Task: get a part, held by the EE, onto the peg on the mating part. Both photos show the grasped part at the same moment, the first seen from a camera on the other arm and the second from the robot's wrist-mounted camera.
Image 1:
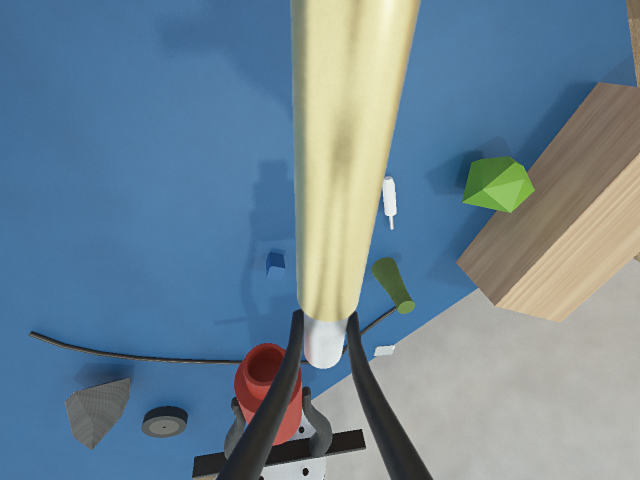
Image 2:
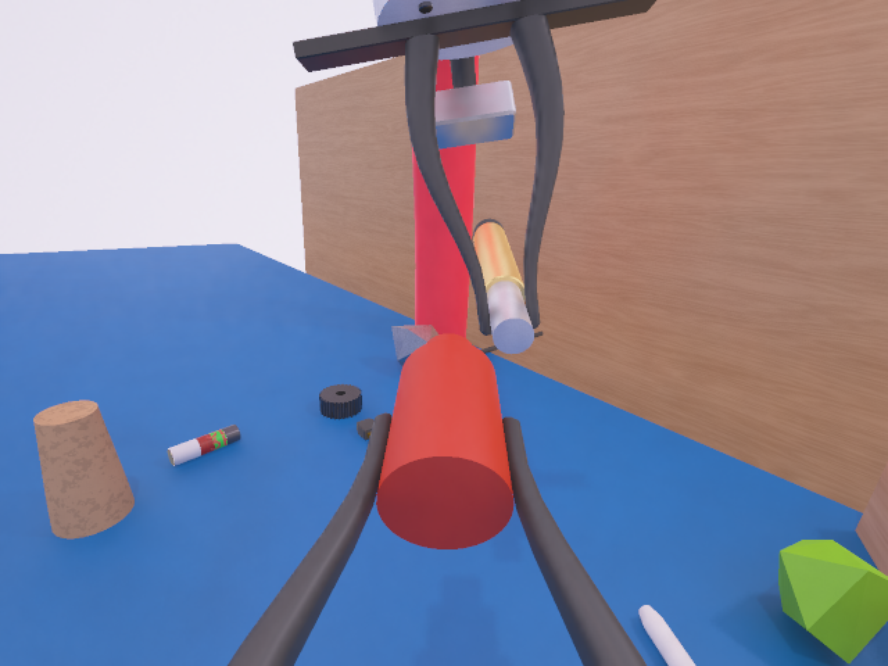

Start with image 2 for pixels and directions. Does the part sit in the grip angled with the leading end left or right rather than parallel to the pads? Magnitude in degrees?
0°
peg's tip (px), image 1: (322, 349)
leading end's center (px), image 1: (265, 363)
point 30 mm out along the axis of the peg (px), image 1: (320, 379)
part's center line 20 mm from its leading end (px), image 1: (269, 382)
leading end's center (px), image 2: (448, 356)
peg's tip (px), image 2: (513, 336)
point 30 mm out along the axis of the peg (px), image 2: (524, 381)
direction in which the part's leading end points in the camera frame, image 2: [0.02, -0.48, 0.87]
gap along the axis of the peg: 12 mm
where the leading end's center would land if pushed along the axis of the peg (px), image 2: (449, 341)
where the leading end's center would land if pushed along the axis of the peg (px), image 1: (263, 351)
